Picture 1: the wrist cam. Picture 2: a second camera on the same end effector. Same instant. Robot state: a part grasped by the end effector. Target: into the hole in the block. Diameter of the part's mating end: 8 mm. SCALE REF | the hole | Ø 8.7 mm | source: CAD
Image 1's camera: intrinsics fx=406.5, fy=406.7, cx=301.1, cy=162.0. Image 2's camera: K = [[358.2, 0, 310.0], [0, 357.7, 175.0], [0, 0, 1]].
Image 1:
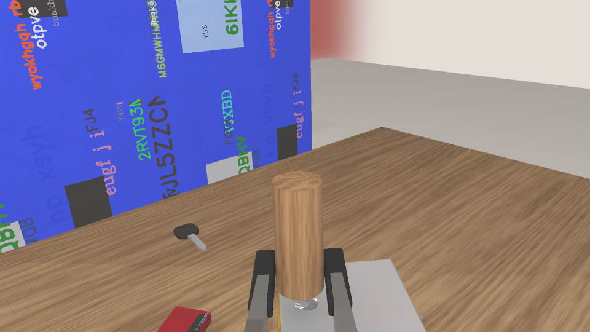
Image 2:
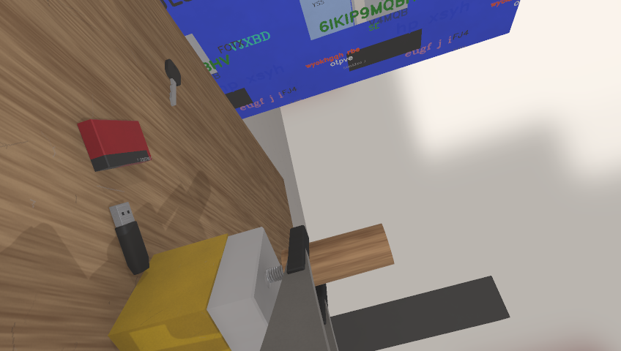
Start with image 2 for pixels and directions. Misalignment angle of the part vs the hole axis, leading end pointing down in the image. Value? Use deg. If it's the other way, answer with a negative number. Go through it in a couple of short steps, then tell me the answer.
Leading end at (268, 276)
50 mm back along its center line: (357, 251)
If it were straight, that would be at (357, 251)
The difference has a component of 0.0 px up in the image
At about 1.95 px/mm, that's 0.0 / 1.95 = 0.0 mm
Its rear end leans asin(0.0 / 50) = 0° that way
=> 0
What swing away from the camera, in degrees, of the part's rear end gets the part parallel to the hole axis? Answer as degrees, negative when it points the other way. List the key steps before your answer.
If it were straight, the part would be seen about 74° from end-on
It's seen about 74° from end-on
Its rear end leans 74 - 74 = 0°
=> 0
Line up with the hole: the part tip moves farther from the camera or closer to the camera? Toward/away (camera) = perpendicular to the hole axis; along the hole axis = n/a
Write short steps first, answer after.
Image 2: leading end at (268, 276), hole at (267, 279)
Image 1: leading end at (300, 303), hole at (308, 303)
Let g be the gap along the axis, d the offset away from image 2's camera, and s the offset downward in image 2
s ≈ -1.7 mm
In image 2 it looks 0.7 mm out along the axis: 0.96 g + 0.28 d = 0.7
In image 1 it looks -3.6 mm across the axis (right is positive): 0.56 d + 0.83 s = -3.6
Solving: g = 1.9 mm, d = -3.9 mm
=> Farther
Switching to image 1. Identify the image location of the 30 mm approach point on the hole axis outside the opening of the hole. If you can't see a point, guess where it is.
(307, 252)
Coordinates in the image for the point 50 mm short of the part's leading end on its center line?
(298, 213)
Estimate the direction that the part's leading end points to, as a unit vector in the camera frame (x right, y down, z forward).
[0.02, 0.93, 0.37]
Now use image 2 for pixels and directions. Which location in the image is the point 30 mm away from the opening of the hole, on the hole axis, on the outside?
(319, 265)
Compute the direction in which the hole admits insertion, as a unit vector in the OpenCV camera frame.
[-0.95, 0.29, 0.10]
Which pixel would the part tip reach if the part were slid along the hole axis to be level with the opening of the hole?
(264, 277)
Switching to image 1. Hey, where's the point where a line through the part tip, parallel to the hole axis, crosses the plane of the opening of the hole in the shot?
(301, 306)
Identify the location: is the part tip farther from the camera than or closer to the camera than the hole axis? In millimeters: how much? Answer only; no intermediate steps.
Closer, 2.2 mm
